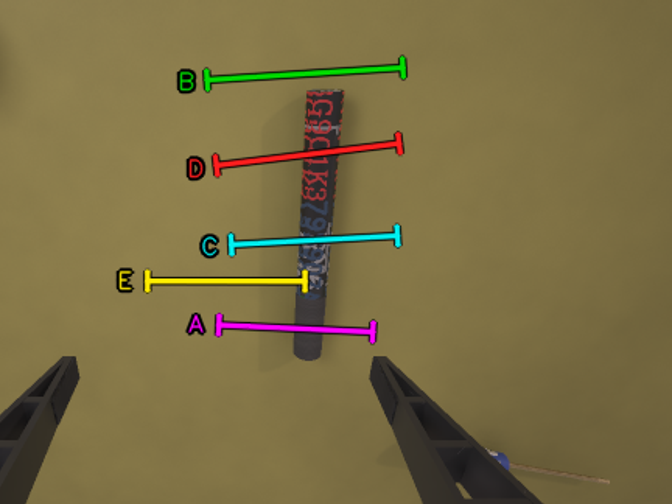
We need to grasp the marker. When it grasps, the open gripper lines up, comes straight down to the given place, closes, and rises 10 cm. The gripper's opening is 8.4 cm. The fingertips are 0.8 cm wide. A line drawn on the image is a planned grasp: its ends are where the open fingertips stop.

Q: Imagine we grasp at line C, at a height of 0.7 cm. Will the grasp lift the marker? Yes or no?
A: Yes
